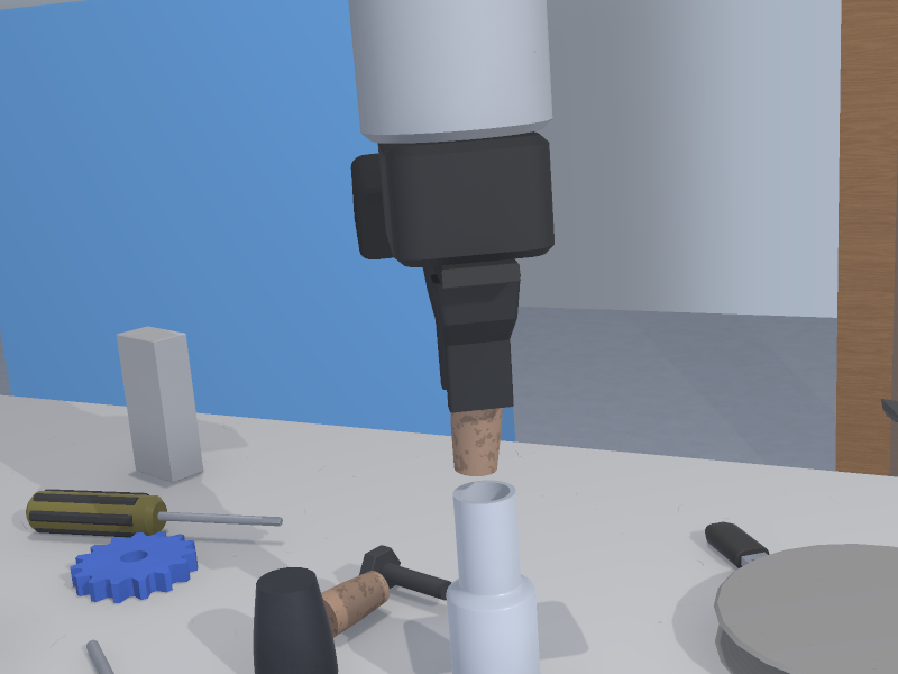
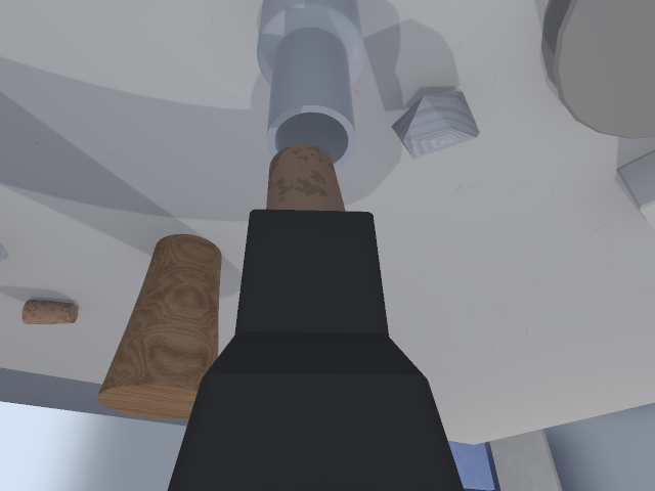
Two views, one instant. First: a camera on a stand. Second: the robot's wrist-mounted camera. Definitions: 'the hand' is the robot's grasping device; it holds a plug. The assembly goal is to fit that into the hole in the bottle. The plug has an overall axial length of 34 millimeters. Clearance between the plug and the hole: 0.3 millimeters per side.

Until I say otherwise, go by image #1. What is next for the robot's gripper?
Swing the plug's tail end 4 deg left, pivoting on its tip. Shift the plug 2.5 mm right. Then guide it straight in.
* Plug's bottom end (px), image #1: [475, 468]
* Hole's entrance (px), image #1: [484, 491]
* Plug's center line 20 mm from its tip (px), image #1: [476, 415]
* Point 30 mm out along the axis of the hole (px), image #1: [478, 412]
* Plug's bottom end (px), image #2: [301, 168]
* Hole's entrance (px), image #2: [311, 142]
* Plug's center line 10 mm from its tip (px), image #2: [304, 200]
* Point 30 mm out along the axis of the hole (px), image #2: [312, 237]
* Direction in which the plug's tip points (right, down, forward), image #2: [-0.08, -0.83, 0.55]
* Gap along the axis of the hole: 9.3 mm
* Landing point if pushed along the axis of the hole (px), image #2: [301, 142]
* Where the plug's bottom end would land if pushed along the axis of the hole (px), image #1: [477, 492]
